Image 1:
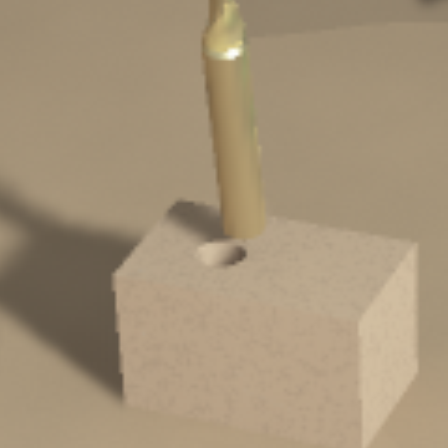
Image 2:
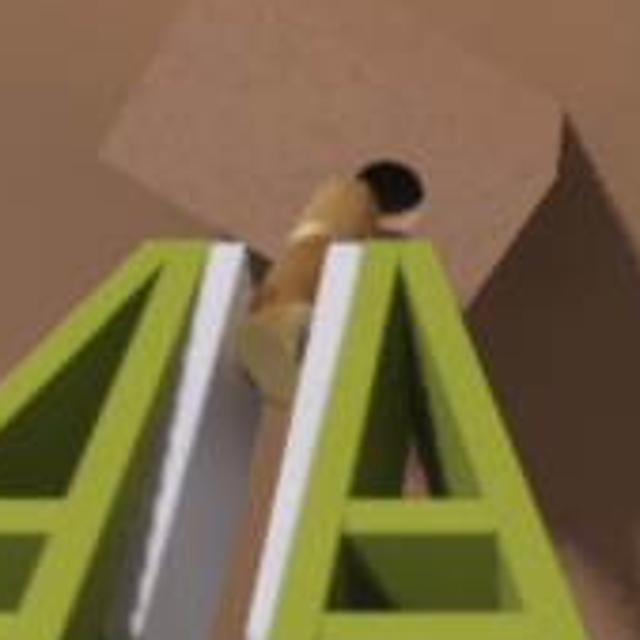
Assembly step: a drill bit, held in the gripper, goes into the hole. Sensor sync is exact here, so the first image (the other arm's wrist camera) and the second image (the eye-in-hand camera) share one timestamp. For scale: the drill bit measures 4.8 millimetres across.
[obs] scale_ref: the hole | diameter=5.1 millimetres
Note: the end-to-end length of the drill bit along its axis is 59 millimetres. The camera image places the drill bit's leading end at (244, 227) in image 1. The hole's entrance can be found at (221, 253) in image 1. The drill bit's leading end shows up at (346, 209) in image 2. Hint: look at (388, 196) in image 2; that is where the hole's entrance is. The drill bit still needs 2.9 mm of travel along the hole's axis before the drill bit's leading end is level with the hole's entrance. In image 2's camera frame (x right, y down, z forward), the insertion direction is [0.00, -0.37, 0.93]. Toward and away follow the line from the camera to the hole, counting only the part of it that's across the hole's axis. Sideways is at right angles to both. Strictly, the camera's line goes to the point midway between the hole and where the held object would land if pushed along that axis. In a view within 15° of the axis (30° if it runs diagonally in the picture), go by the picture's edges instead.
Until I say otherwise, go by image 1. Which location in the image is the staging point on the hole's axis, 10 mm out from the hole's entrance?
(216, 173)
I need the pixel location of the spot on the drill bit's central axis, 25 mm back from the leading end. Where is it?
(225, 50)
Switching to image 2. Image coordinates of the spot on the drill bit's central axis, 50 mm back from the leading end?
(288, 331)
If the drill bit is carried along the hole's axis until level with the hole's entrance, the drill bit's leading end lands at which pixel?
(350, 196)
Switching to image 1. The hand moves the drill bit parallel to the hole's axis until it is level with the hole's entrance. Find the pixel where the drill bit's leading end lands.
(246, 250)
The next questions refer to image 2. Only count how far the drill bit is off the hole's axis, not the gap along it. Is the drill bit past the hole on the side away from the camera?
Yes
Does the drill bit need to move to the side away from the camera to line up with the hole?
No
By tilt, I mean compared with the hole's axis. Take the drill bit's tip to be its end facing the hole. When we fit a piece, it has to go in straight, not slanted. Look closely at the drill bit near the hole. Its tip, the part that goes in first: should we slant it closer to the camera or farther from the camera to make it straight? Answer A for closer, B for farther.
A
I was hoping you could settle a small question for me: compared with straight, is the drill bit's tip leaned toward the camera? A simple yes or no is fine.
No
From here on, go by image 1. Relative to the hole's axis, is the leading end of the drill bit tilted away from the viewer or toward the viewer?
Away
